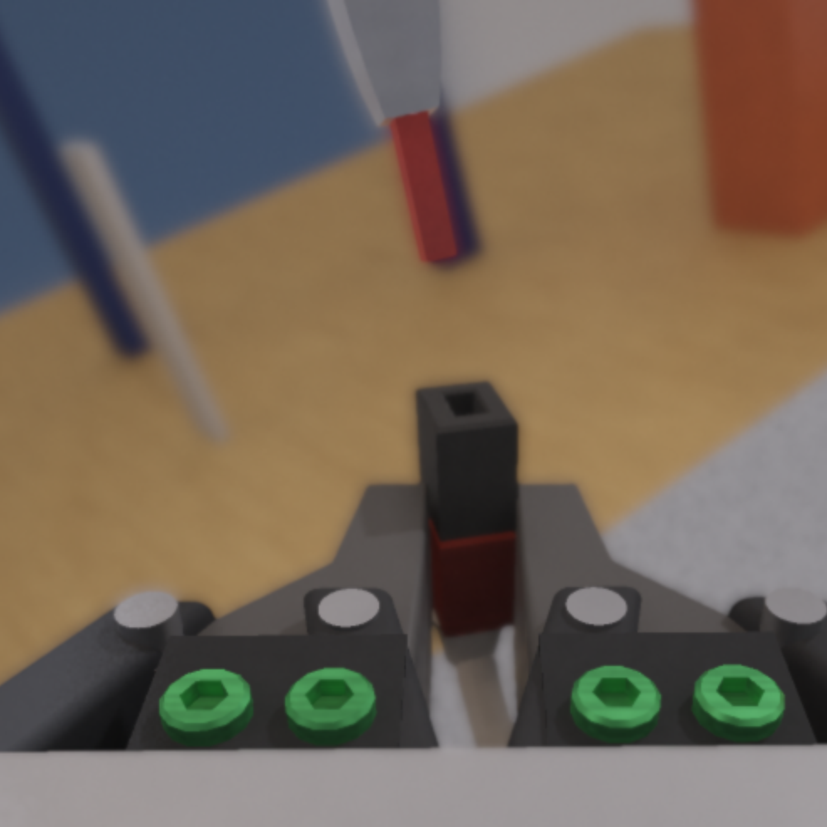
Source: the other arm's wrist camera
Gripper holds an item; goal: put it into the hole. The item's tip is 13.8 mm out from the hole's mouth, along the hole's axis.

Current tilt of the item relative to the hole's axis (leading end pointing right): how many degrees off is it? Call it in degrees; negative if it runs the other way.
11
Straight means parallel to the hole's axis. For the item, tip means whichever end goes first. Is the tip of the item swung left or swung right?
It's swung right.
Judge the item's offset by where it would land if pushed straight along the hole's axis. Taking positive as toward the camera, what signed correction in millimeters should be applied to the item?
-3 mm
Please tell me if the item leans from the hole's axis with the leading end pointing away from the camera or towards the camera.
towards
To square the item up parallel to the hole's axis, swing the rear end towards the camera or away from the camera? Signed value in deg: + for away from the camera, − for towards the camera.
-14
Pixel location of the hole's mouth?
(464, 401)
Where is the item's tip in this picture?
(438, 259)
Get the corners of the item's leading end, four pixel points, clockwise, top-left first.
(419, 263), (449, 256), (458, 256), (427, 263)
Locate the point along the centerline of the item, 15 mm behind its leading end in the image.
(394, 56)
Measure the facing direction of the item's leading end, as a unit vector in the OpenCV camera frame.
[0.21, 0.91, 0.36]
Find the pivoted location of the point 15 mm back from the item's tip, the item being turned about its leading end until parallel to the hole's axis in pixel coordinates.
(431, 51)
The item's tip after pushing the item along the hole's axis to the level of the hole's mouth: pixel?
(443, 415)
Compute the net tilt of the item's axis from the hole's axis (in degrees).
18°
